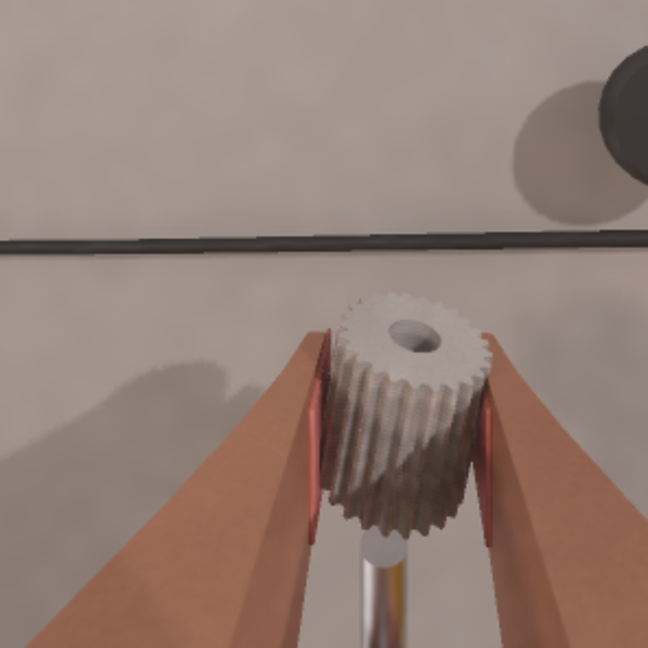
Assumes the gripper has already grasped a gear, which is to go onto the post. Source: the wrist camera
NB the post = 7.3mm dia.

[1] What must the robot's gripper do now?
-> Swing the gear's back end 11 degrees left, pivoting on its leading end. Move the gear 1 mm left and 2 mm away from the camera. Then slide it straight on.
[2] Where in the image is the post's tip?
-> (384, 544)
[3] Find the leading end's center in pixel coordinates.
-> (389, 466)
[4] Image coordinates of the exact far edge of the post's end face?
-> (384, 522)
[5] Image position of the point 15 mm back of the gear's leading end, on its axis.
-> (408, 368)
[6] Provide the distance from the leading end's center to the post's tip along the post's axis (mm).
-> 14 mm
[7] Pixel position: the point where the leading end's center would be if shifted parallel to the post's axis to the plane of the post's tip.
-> (389, 557)
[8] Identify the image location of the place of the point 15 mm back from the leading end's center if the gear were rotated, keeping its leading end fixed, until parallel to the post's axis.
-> (389, 367)
